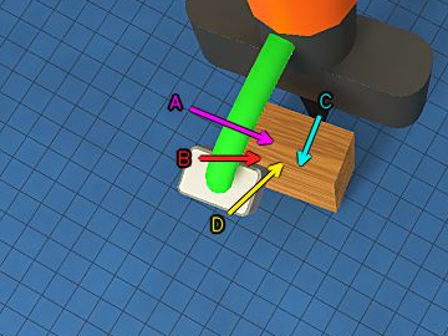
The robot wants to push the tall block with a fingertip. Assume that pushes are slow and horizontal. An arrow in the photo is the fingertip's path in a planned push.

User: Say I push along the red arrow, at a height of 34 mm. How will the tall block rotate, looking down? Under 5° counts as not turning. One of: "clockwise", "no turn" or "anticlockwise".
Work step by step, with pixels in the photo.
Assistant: The push goes from (201, 158) to (257, 158).
In the photo, it goes mostly right.
The center of mass is at (296, 157).
The push's line passes through the center of mass.
Pushing right, through the center of mass, slides it with almost no turn.
Answer: no turn
